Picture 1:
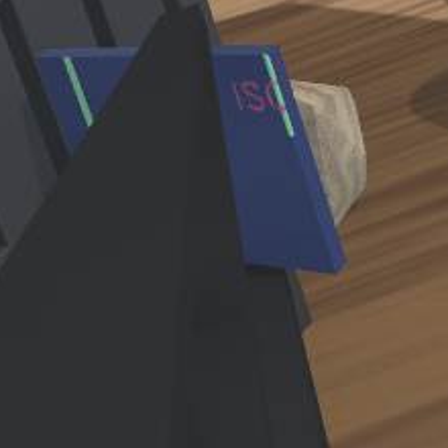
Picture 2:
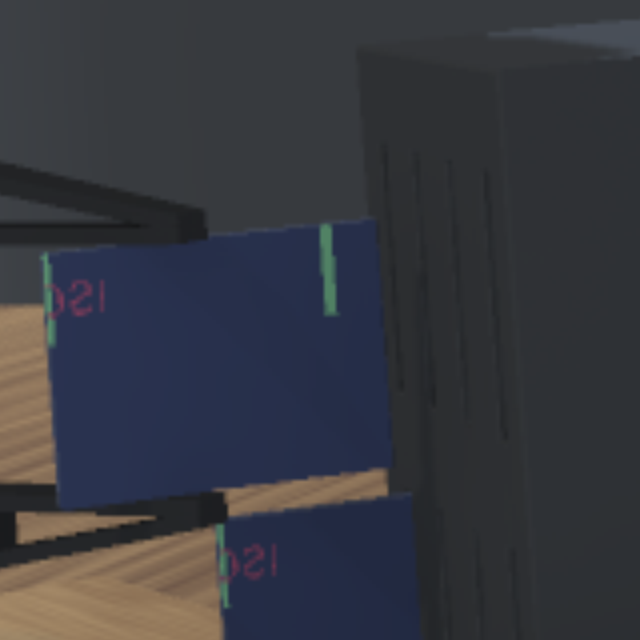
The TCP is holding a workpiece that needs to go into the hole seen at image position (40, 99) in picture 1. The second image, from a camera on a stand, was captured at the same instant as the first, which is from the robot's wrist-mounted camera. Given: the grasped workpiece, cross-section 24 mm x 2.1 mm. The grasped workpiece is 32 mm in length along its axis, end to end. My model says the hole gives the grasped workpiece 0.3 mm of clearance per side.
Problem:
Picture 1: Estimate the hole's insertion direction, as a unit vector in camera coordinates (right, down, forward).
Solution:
[-0.72, 0.04, 0.70]
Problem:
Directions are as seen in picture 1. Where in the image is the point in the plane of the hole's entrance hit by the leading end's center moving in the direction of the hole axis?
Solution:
[50, 147]
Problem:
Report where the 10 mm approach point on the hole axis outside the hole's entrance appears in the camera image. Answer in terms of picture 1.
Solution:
[102, 100]
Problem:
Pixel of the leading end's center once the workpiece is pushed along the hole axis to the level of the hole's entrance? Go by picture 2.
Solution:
[424, 337]
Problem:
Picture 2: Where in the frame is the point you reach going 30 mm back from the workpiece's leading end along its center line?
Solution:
[71, 379]
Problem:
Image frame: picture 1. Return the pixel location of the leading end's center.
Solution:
[75, 148]
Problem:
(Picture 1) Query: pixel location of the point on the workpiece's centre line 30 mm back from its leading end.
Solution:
[292, 161]
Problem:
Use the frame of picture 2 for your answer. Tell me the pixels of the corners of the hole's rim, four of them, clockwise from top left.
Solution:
[410, 151], [417, 153], [435, 409], [428, 405]
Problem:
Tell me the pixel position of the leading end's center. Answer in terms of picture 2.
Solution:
[383, 342]
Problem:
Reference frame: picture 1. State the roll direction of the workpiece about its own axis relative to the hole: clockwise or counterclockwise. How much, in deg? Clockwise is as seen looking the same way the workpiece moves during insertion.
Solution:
Counterclockwise, 0.2°
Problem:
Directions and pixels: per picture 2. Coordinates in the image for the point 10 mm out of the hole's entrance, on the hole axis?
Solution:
[321, 291]
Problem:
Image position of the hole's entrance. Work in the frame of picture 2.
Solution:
[423, 280]
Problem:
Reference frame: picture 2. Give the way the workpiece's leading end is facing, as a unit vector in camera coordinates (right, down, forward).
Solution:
[0.93, -0.07, 0.35]
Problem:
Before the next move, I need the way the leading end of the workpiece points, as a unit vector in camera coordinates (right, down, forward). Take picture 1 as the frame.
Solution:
[-0.72, 0.04, 0.70]
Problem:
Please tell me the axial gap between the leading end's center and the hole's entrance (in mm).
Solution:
4.1 mm
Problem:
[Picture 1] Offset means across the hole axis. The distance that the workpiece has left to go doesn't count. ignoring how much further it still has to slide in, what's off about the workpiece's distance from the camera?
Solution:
it's too far
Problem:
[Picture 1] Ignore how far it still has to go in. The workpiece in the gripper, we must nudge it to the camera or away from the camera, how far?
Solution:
To the camera, 2.0 mm.
